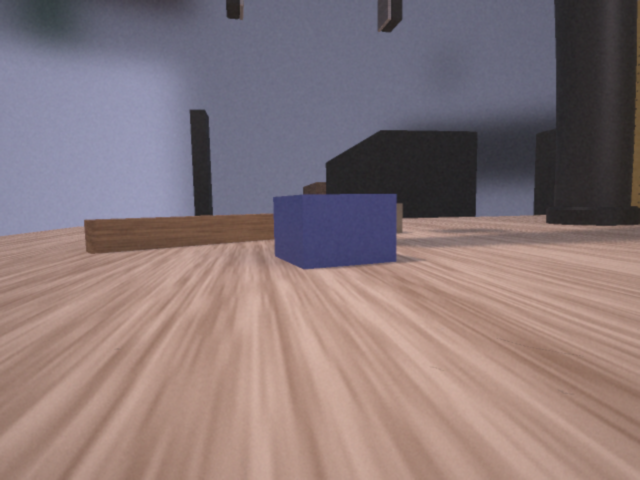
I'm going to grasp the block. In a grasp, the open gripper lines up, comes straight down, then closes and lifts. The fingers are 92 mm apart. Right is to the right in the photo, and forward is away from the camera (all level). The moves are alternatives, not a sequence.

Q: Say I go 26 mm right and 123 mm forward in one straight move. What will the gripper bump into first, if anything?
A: Nothing

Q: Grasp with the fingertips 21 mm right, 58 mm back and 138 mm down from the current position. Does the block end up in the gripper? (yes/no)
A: yes

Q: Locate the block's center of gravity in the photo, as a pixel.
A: (331, 227)

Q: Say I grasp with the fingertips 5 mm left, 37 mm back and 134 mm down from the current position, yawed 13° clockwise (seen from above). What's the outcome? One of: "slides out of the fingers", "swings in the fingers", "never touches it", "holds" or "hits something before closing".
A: slides out of the fingers

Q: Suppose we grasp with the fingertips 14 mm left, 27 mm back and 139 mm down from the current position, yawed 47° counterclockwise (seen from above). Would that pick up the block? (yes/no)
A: no

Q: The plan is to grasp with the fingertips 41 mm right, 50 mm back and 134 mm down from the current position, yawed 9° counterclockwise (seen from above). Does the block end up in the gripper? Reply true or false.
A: false

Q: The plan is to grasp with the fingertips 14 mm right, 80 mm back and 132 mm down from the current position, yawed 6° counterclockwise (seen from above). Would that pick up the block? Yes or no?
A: Yes

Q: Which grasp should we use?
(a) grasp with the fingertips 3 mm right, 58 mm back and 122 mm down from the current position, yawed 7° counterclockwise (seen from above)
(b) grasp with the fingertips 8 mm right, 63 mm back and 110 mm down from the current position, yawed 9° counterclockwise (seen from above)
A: (a)

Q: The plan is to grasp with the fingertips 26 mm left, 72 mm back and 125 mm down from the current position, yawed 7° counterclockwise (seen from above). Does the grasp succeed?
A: No

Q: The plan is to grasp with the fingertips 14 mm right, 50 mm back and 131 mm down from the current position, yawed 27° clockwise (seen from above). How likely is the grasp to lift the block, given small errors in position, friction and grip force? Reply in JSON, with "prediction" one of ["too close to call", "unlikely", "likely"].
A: {"prediction": "too close to call"}
